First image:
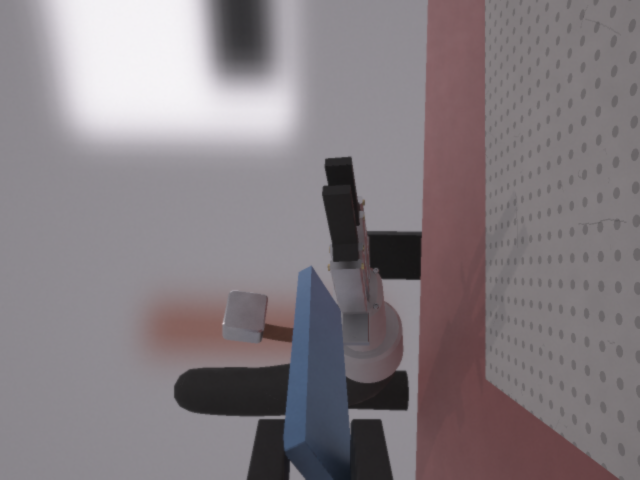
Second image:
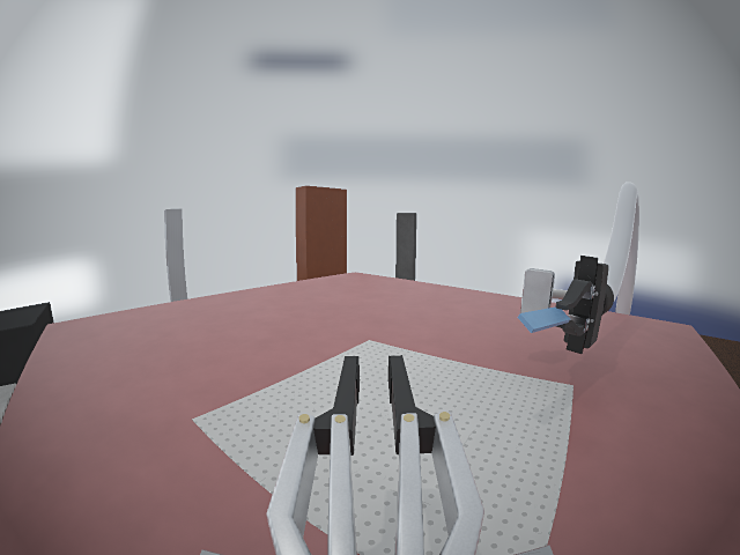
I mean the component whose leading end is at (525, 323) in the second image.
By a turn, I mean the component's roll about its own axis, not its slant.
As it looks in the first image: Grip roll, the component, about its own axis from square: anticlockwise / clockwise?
anticlockwise
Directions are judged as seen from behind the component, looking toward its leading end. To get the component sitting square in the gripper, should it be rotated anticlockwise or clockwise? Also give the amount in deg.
30° clockwise
